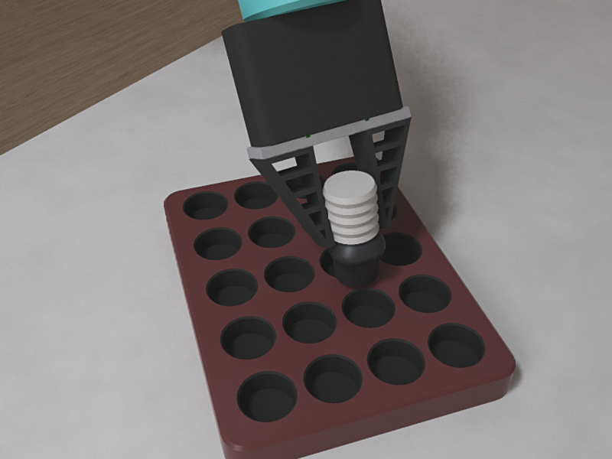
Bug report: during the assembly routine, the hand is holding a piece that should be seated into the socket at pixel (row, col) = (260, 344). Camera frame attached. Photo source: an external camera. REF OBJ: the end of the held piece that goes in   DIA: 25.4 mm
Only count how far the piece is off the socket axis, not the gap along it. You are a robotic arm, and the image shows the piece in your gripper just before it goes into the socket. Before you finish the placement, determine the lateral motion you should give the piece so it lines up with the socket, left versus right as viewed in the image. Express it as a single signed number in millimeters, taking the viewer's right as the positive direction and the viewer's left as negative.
-7 mm
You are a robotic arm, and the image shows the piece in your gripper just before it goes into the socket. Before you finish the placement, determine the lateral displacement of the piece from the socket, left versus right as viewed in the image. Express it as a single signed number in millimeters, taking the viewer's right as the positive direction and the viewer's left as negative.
+7 mm
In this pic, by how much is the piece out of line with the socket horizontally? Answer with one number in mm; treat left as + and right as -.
-7 mm
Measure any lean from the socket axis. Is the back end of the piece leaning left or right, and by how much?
Left, 6°
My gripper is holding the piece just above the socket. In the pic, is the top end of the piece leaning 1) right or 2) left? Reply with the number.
2
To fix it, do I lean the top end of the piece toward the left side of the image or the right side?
Right side
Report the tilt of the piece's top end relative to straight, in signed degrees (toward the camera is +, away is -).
-4°
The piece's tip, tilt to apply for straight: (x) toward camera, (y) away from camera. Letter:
y
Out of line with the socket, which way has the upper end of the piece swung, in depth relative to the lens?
Away from the lens
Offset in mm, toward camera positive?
12 mm
